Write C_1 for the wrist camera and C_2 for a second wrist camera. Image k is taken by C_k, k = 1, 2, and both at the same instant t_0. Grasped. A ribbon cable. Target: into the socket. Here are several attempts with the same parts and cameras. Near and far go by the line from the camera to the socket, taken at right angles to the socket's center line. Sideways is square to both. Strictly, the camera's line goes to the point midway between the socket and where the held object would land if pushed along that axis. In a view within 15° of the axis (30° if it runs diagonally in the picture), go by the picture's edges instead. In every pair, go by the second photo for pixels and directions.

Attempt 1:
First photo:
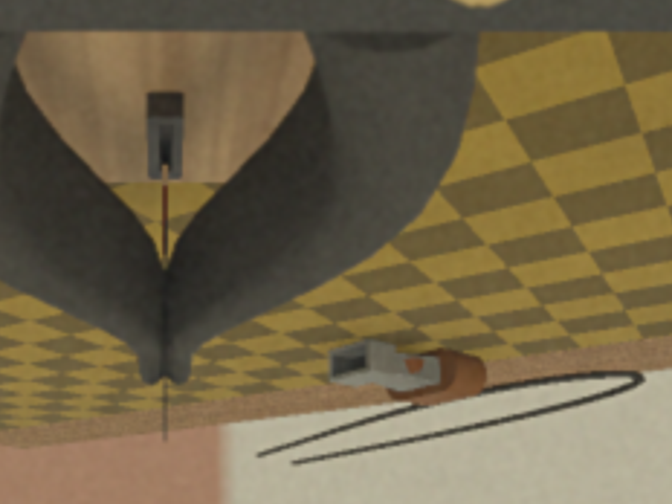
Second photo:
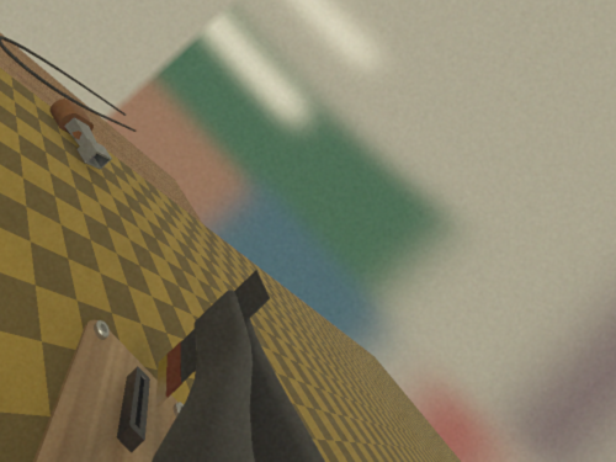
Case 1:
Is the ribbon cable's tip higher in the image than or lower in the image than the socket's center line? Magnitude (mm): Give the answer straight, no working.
0 mm
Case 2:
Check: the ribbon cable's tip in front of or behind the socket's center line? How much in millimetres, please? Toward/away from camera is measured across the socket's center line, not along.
0 mm
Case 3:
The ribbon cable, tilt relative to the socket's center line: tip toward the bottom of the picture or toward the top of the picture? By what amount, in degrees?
0°
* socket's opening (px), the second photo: (140, 399)

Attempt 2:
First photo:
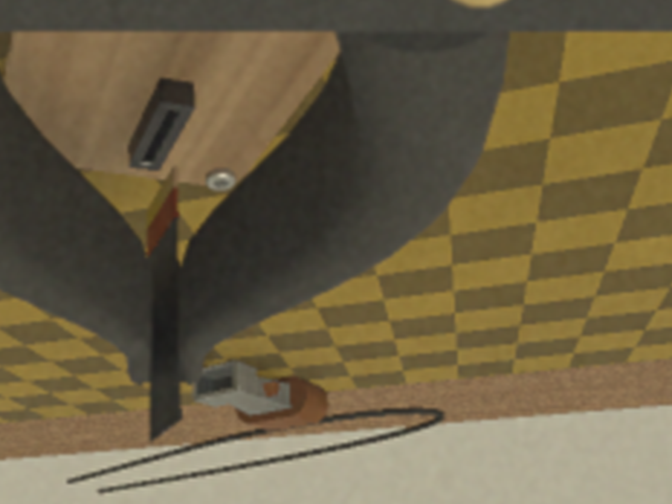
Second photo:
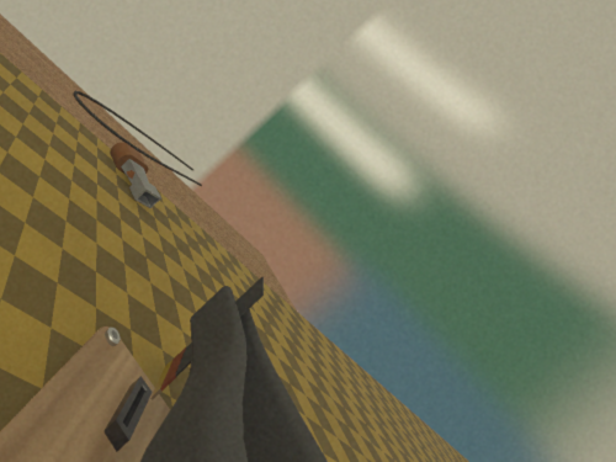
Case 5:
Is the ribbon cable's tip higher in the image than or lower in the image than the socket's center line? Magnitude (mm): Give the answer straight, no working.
0 mm
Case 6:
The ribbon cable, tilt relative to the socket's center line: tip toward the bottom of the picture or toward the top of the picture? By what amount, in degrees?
0°
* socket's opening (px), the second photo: (135, 404)

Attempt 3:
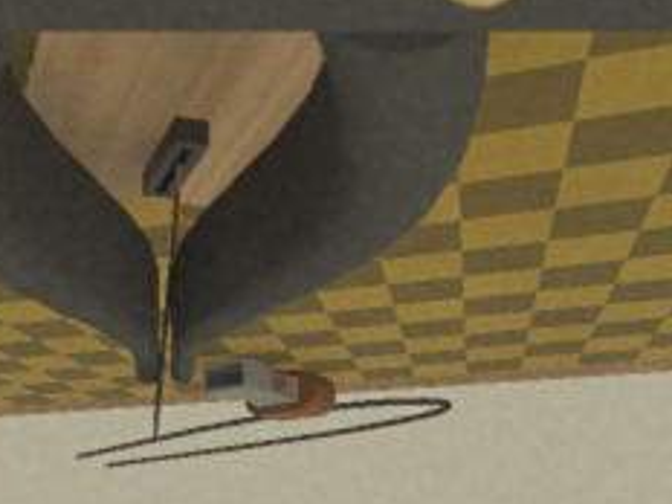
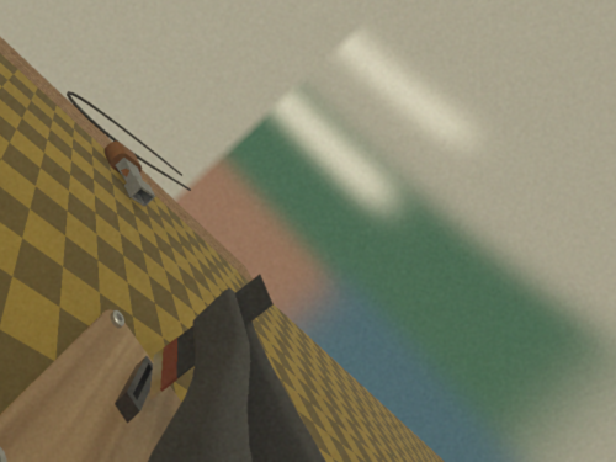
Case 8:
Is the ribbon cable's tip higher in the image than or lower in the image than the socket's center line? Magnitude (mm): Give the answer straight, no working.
lower, 1 mm
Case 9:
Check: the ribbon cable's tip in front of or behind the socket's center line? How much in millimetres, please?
in front, 4 mm
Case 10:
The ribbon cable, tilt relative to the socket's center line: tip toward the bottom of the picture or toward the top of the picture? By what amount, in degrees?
up, 5°
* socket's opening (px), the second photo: (143, 380)

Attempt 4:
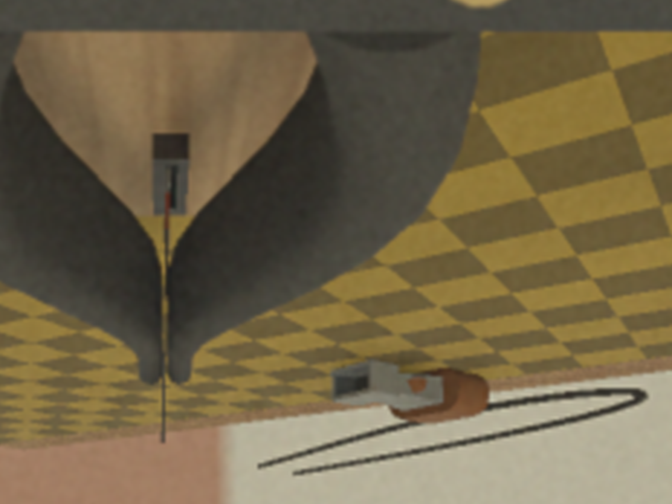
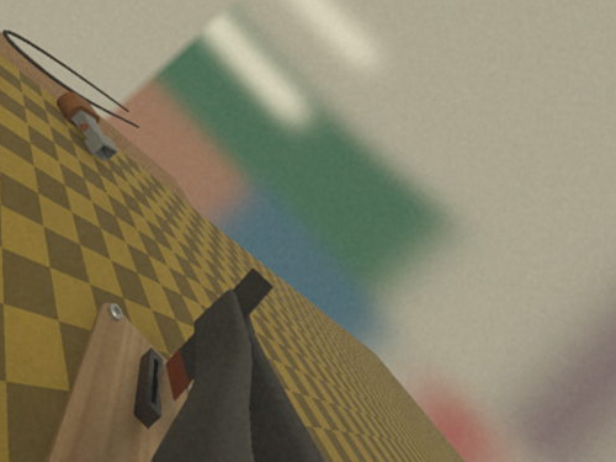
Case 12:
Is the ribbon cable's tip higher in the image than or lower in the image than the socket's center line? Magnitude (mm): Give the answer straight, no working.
lower, 4 mm
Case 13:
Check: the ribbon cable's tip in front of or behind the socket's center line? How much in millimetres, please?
in front, 5 mm
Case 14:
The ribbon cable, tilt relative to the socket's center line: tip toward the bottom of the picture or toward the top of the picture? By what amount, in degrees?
down, 5°
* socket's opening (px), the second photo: (155, 378)

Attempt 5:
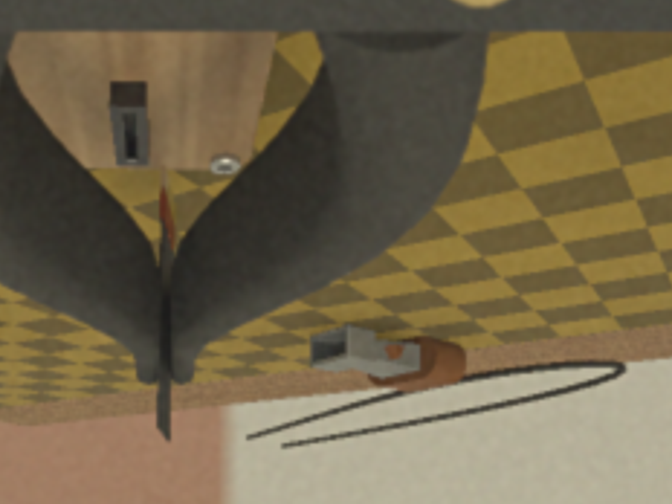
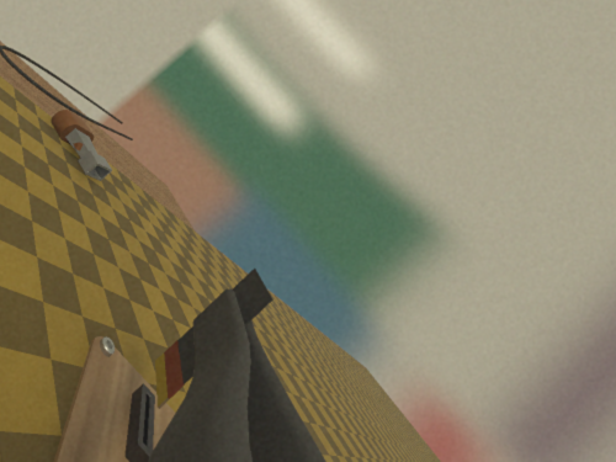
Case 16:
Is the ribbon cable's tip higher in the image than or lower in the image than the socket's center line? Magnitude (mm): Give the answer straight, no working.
higher, 5 mm
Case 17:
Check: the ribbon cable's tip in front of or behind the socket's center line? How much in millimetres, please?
in front, 6 mm
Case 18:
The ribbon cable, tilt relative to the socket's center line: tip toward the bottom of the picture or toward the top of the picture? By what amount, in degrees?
0°
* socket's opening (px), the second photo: (147, 417)
